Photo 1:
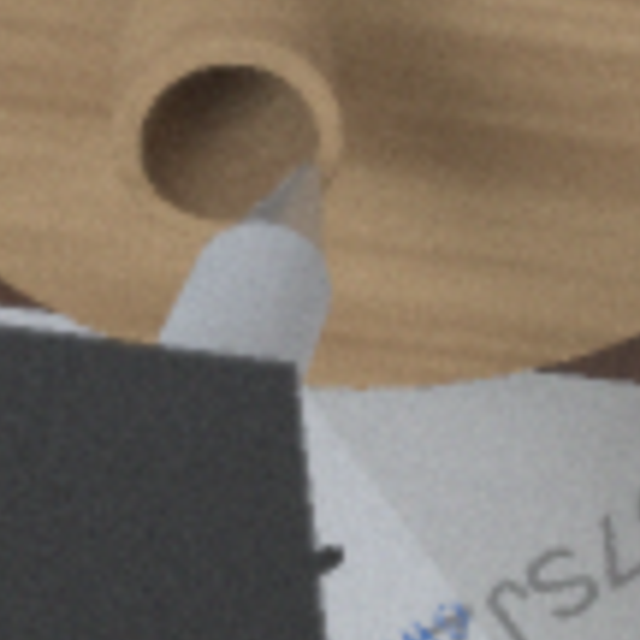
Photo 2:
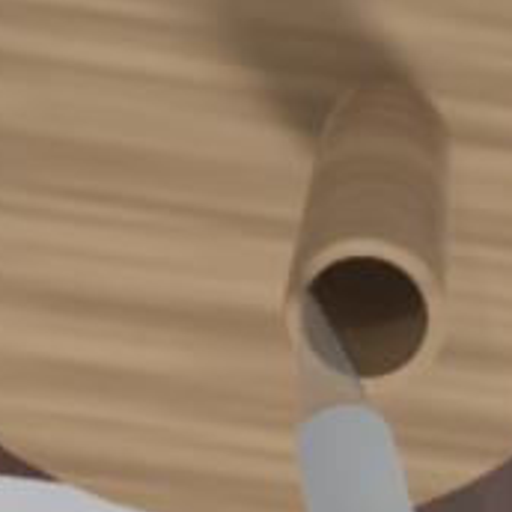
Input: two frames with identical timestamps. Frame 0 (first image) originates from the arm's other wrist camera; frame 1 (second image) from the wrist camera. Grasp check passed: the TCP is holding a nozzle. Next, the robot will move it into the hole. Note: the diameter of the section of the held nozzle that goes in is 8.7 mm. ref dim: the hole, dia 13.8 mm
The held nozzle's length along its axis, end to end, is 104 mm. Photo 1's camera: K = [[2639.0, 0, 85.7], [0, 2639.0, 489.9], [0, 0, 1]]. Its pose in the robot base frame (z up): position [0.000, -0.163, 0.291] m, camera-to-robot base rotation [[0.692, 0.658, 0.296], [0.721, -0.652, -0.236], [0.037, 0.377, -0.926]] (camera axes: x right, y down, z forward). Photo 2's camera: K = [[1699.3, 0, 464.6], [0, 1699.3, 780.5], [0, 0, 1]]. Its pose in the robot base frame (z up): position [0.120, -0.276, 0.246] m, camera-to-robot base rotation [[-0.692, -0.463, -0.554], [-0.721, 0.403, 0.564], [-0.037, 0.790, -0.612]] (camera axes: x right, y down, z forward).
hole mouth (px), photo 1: (228, 144)
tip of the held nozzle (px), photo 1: (309, 172)
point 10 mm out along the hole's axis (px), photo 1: (234, 213)
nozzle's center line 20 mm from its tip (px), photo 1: (272, 262)
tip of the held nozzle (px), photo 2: (305, 299)
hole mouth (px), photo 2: (364, 318)
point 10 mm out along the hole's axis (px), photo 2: (359, 355)
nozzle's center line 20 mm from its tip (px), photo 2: (334, 411)
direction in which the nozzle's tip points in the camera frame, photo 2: [-0.20, -0.74, 0.64]
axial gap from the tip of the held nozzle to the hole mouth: 0.4 mm
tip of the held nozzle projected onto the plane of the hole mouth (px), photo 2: (305, 298)
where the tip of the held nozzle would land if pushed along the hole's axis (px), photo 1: (308, 169)
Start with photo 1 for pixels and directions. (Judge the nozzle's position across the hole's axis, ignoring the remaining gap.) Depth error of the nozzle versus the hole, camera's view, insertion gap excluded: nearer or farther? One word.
farther
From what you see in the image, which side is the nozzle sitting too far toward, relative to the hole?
The right
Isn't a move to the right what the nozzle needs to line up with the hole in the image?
No
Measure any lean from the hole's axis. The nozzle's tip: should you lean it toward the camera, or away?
toward
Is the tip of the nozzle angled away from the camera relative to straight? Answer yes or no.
yes
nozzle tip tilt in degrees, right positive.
10
